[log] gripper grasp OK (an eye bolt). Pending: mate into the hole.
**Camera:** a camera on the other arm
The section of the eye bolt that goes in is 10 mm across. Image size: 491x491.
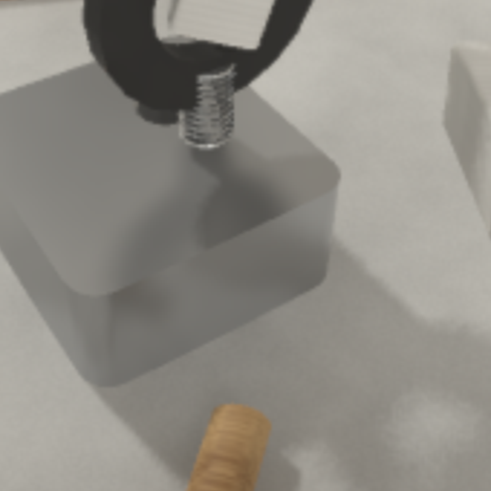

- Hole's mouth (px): x=166, y=104
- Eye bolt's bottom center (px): x=205, y=132
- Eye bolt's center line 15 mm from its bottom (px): x=206, y=63
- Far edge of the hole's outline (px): x=166, y=86
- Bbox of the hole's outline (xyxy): [137, 86, 195, 122]
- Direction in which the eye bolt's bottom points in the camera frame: [-0.03, 0.83, 0.55]
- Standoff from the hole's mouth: 2.6 mm
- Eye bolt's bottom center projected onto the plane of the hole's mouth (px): x=205, y=143
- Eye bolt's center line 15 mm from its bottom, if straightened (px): x=206, y=63

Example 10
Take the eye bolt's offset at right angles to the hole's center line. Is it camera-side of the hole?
Yes.

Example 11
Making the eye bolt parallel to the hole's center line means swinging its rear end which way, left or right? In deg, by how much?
0.0°

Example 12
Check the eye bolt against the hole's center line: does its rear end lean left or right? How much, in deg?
0.0°

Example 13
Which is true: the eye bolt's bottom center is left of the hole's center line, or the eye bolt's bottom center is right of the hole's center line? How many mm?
Right, 7.2 mm

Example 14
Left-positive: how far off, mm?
-7.2 mm
